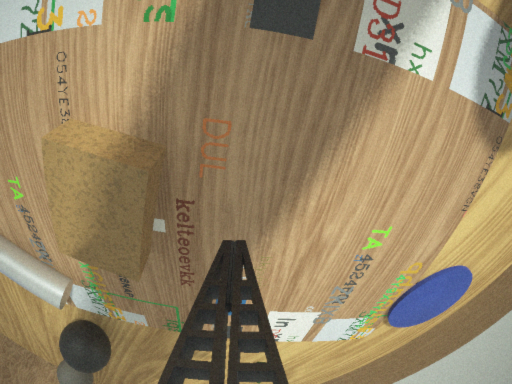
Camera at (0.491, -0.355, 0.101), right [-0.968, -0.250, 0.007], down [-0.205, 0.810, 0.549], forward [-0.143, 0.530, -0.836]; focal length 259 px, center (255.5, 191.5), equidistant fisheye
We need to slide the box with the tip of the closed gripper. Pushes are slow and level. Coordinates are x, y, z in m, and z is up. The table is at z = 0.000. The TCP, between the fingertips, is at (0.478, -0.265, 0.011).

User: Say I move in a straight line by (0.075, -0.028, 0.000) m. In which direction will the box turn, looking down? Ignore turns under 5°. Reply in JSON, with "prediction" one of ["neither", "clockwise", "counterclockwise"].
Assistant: {"prediction": "counterclockwise"}

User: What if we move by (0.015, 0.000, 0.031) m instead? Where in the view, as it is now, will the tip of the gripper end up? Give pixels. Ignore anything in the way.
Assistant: (193, 292)

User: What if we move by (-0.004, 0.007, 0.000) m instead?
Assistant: (239, 256)

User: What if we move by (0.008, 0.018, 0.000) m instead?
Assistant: (214, 265)

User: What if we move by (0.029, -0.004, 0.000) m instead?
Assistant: (176, 227)

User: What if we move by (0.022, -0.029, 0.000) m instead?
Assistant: (197, 188)
